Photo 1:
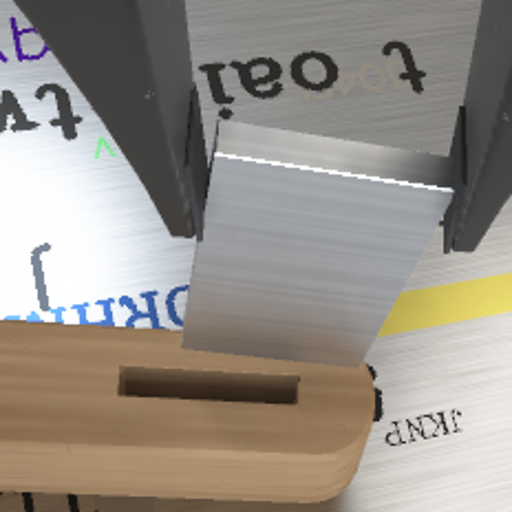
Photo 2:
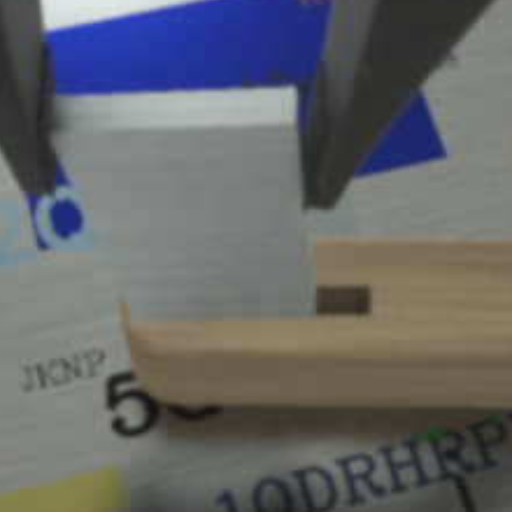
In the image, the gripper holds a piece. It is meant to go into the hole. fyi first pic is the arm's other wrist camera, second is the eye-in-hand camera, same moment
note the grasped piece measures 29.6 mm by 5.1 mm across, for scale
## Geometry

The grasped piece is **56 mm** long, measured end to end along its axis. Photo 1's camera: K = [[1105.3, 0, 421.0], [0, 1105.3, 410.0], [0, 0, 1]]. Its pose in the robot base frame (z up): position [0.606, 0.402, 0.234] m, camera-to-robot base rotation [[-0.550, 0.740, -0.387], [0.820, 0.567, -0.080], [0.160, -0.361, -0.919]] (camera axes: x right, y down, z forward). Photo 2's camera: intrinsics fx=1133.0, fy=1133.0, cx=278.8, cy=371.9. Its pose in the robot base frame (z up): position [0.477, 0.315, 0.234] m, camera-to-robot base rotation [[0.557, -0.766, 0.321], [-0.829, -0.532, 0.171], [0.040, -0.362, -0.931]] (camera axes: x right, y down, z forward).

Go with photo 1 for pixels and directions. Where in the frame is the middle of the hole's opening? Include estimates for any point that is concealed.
x=209, y=385
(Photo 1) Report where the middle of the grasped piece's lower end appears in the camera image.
x=271, y=345
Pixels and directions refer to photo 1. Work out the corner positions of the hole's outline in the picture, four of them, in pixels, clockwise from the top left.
x=120, y=365, x=298, y=375, x=297, y=404, x=117, y=395
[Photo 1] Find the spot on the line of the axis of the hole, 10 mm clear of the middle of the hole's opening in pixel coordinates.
x=208, y=361
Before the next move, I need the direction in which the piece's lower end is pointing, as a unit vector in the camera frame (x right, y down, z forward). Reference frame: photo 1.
[-0.27, 0.36, 0.90]
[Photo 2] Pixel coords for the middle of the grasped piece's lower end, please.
x=225, y=306
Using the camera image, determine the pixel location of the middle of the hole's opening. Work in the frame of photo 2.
x=284, y=299
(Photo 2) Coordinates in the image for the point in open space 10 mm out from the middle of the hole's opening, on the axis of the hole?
x=287, y=273
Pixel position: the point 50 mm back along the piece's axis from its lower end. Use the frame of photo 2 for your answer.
x=179, y=139
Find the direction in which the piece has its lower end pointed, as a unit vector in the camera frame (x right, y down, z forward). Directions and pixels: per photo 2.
[0.07, 0.36, 0.93]
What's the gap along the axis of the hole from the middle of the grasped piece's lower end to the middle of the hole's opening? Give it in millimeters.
7 mm
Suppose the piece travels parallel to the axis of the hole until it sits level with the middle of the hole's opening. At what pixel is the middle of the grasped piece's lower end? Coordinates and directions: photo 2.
x=225, y=324
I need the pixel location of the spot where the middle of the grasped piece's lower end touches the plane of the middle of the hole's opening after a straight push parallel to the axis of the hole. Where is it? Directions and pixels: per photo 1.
x=270, y=362
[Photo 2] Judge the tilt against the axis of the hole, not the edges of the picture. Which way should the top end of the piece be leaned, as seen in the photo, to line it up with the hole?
Right
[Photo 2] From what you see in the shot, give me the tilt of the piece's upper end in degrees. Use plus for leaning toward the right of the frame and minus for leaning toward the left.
-6°
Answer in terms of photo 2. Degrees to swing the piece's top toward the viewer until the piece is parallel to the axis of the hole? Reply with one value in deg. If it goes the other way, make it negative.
0
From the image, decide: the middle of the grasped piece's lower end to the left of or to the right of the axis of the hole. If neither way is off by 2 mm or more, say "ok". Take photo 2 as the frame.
left
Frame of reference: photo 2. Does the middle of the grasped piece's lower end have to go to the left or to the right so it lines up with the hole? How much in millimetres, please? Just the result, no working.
right, 10 mm
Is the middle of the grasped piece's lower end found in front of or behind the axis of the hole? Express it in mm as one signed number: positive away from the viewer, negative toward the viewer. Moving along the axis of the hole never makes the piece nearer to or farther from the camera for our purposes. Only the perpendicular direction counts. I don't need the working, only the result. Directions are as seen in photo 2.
-5
